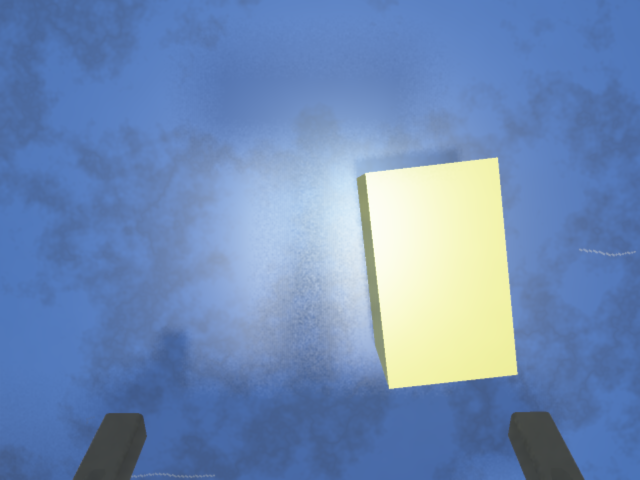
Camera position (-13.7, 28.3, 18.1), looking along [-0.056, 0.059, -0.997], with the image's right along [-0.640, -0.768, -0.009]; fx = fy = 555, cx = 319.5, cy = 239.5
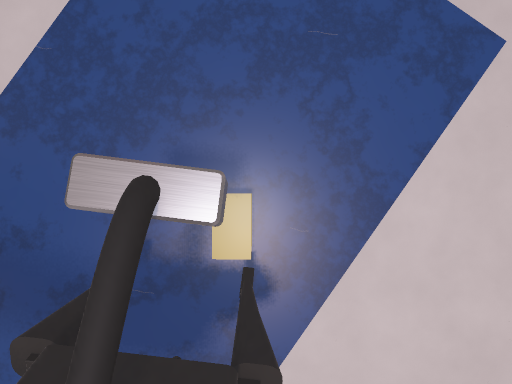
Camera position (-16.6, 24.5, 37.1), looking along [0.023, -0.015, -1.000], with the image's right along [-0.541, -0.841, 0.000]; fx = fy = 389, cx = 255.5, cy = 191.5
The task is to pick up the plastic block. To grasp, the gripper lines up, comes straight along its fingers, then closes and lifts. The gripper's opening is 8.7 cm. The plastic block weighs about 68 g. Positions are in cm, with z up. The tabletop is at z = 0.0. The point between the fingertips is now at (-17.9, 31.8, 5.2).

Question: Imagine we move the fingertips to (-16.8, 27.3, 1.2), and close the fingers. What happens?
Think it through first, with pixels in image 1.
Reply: Open fingertips: (271, 253) and (556, 252)
Their height above the table: 1.2 cm
Way in: clear.
The fingers overlap it by 3.2 cm from their tips.
Width at the pads: 3.3 cm
Once gripped, the pads press on it head-on.
Weight: about 68 g
Center of mass: (427, 265)
The pads can hold that.
Answer: It's held firmly, and lifts cleanly.

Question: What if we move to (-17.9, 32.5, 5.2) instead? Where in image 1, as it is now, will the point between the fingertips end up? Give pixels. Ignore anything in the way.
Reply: (302, 443)

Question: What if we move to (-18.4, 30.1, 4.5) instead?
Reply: (386, 385)

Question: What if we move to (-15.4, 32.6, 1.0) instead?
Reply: (252, 325)
